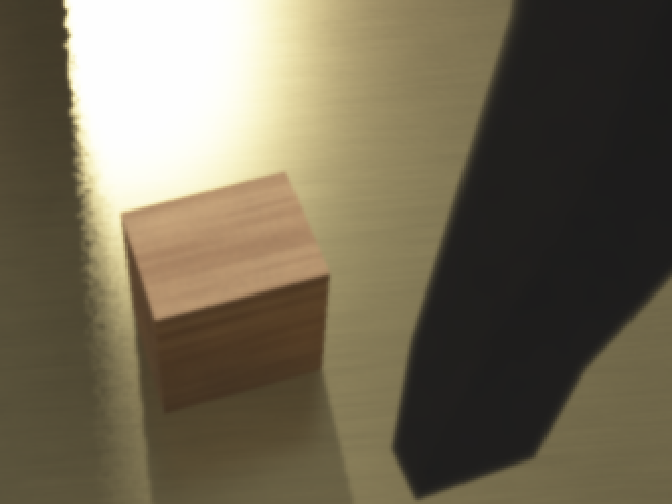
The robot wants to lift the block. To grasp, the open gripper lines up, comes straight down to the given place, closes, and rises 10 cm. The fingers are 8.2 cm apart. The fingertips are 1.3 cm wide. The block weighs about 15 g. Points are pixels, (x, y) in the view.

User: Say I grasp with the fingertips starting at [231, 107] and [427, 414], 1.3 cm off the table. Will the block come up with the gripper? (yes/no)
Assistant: no
